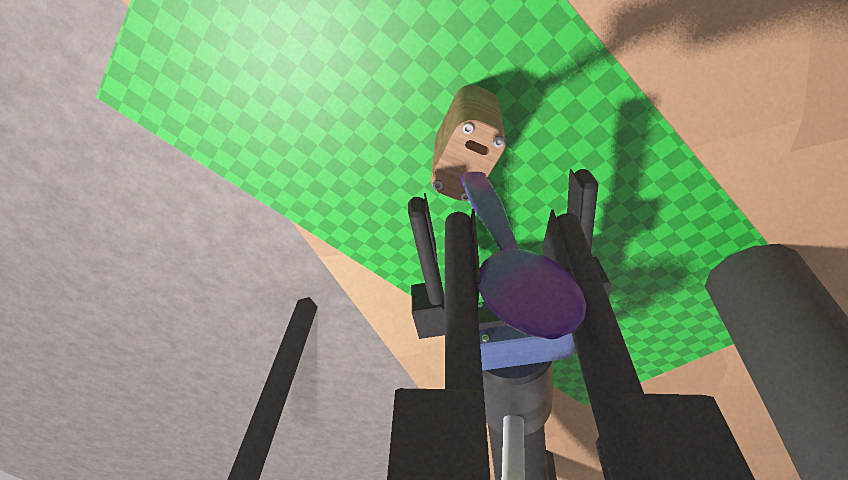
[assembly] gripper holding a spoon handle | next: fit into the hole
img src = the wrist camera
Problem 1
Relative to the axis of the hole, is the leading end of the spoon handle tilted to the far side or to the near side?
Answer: far side
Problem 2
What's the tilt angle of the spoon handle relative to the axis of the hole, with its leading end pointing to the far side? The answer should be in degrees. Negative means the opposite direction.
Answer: 11.8
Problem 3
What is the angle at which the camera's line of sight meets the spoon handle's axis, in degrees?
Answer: 21.2 degrees
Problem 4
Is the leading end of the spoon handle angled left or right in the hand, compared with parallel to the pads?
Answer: left
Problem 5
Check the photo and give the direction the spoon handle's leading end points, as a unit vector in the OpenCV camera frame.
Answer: [-0.08, -0.46, 0.88]
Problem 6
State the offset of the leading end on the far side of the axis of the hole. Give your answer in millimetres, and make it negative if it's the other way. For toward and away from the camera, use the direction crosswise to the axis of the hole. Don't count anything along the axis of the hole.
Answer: -0.4
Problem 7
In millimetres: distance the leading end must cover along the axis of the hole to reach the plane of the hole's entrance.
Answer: 26.6 mm
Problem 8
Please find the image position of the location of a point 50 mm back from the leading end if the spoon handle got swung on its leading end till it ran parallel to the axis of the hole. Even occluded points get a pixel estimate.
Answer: (473, 241)
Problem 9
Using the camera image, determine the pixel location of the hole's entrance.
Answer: (477, 147)
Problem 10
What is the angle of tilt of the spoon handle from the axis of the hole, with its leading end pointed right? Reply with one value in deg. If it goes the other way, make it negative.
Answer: -9.0
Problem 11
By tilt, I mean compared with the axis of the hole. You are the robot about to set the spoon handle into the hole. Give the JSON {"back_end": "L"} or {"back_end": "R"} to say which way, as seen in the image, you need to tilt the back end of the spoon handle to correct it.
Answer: {"back_end": "L"}
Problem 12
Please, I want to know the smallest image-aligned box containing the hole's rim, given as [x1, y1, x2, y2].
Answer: [465, 140, 489, 155]
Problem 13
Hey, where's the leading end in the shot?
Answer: (471, 173)
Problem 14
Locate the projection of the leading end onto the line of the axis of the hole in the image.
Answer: (478, 174)
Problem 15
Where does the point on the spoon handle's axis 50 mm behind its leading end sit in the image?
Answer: (493, 217)
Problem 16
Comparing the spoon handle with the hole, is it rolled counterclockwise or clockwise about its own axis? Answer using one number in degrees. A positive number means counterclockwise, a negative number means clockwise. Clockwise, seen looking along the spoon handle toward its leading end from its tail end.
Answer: 24.6
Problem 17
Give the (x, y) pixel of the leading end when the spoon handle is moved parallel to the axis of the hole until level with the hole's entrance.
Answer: (470, 147)
